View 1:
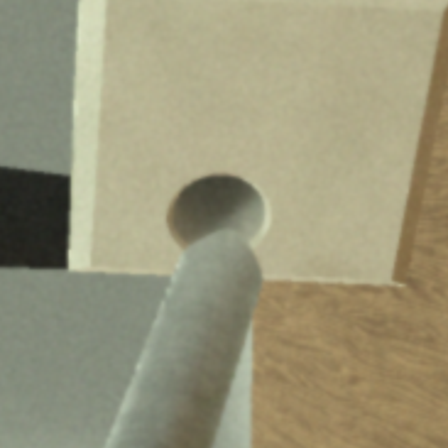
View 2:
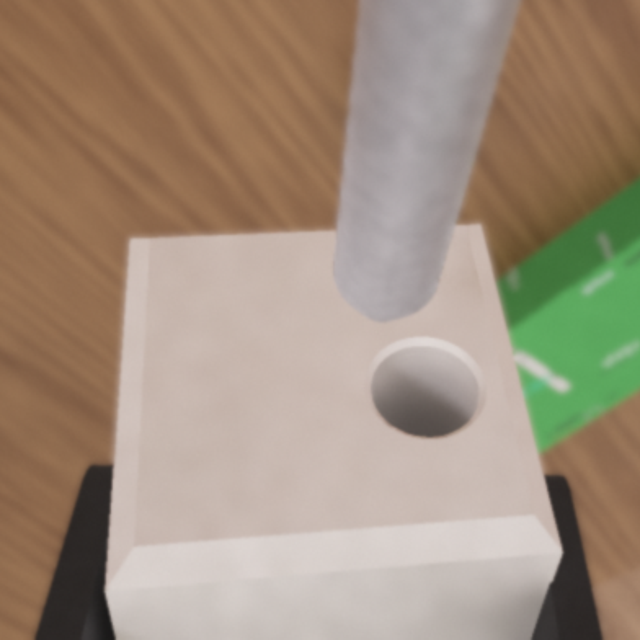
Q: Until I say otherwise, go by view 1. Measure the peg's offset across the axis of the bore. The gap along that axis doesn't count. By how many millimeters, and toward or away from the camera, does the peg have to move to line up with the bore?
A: 4 mm away from the camera.
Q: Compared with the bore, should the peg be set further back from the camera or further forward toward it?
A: Further back
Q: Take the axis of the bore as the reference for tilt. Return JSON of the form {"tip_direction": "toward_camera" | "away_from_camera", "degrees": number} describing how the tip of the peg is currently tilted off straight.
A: {"tip_direction": "away_from_camera", "degrees": 3}
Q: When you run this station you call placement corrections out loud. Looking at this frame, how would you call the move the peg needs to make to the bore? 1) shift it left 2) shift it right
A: 1
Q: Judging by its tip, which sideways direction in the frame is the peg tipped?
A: Right
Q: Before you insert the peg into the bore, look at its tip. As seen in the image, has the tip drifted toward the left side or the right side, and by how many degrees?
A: The right side, 14 degrees
